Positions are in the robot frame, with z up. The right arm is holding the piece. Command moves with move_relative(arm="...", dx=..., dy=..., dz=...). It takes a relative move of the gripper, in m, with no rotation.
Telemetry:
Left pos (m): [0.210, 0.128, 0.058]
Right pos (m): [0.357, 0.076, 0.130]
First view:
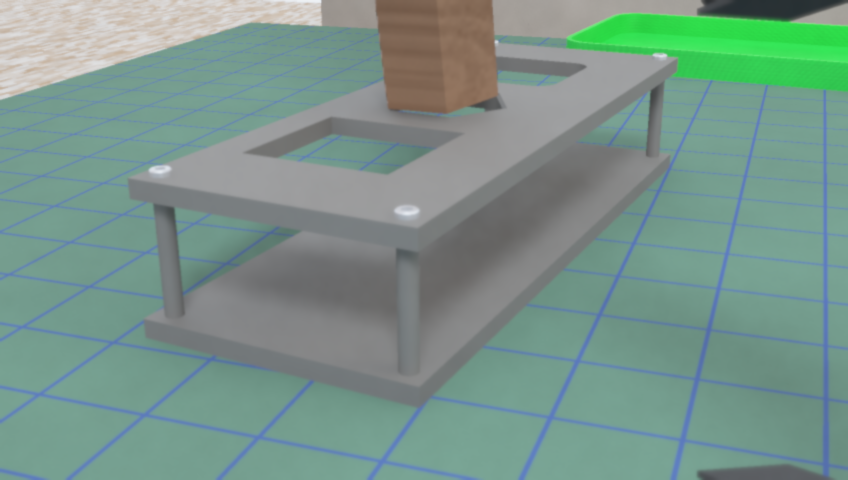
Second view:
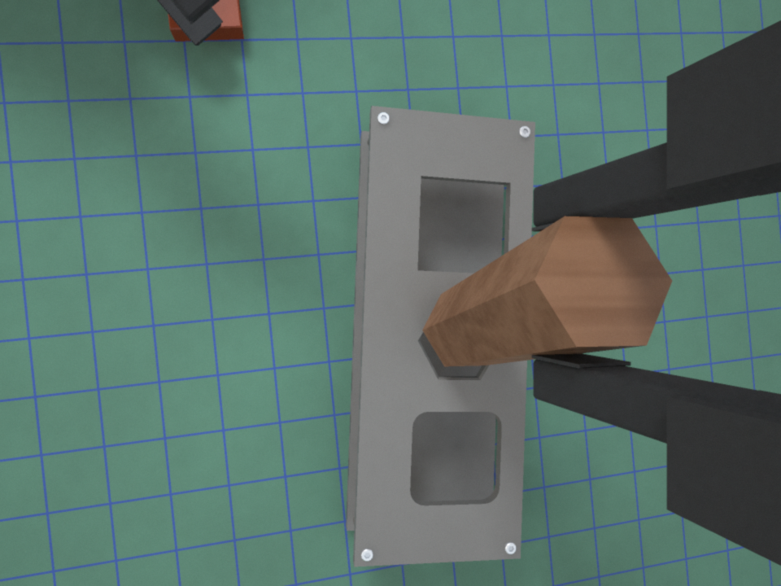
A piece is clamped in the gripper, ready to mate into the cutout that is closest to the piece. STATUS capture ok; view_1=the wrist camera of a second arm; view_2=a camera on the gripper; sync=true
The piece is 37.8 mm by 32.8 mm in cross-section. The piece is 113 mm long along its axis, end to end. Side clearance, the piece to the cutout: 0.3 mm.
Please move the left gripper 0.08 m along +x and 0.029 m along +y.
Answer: move_relative(arm="left", dx=0.080, dy=0.029, dz=0.000)
